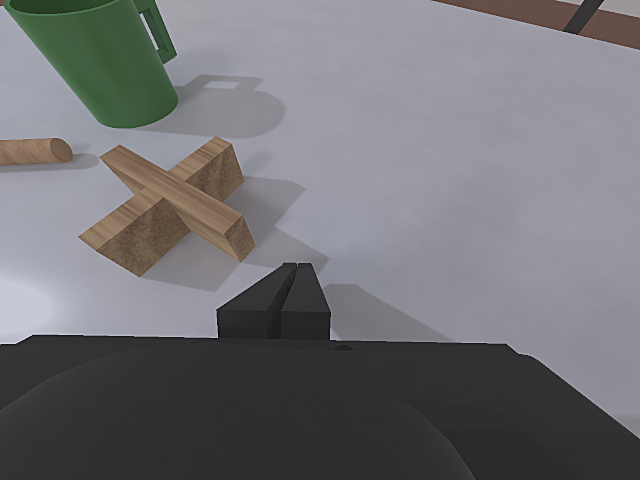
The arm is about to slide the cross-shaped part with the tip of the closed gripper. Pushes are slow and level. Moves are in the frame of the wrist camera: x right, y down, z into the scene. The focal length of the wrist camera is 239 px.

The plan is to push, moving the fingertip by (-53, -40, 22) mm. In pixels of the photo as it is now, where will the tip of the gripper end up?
(219, 210)

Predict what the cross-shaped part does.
It slides, and turns counterclockwise by about 10° (seen from above).
